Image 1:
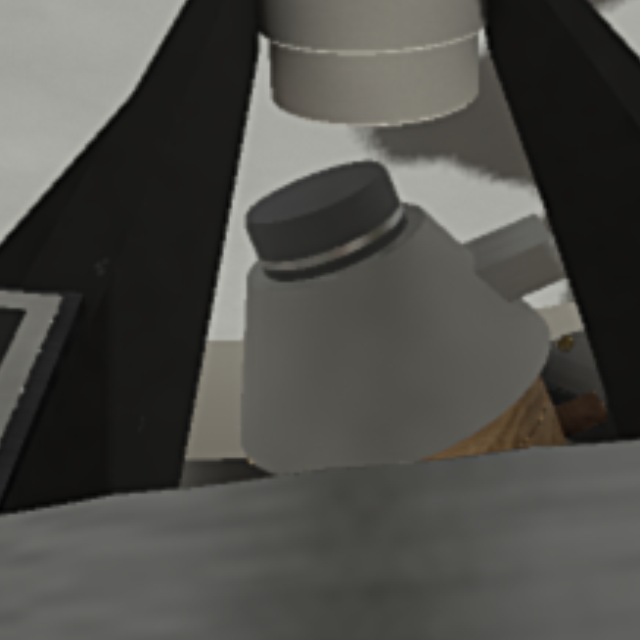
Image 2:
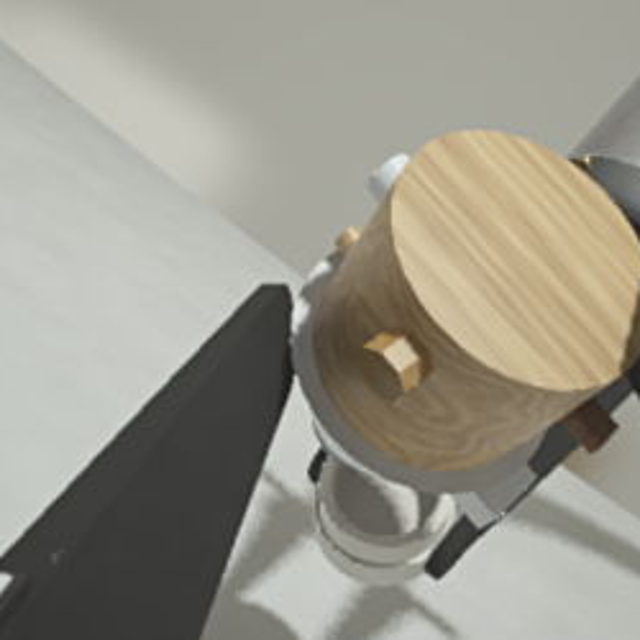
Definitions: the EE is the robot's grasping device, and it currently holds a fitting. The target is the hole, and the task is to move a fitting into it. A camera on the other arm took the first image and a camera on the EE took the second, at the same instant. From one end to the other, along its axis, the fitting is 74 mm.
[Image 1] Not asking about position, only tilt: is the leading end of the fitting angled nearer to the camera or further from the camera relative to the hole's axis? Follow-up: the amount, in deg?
further, 7°

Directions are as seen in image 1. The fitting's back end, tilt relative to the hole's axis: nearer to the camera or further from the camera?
nearer

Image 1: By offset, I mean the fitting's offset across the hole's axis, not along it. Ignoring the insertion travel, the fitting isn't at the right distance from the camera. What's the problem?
It's too close to the camera.

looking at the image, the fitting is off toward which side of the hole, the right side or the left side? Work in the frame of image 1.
the left side

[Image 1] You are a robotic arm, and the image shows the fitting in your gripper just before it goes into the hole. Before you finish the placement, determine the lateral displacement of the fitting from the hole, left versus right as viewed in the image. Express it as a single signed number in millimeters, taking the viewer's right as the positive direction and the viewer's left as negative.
-10.1 mm

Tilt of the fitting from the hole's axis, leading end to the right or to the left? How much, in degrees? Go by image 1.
left, 19°

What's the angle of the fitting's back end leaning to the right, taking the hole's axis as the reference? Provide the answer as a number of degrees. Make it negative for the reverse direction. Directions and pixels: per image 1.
+19
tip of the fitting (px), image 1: (313,191)
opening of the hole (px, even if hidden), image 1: (375,93)
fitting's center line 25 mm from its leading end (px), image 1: (368,324)
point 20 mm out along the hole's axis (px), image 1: (378,210)
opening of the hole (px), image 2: (387,485)
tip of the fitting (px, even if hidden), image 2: (361,423)
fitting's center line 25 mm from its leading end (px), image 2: (406,379)
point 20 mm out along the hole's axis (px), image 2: (392,445)
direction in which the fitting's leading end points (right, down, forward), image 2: [-0.37, 0.57, 0.73]
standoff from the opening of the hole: 15.4 mm
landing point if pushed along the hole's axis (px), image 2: (359,455)
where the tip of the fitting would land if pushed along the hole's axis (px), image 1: (309,99)
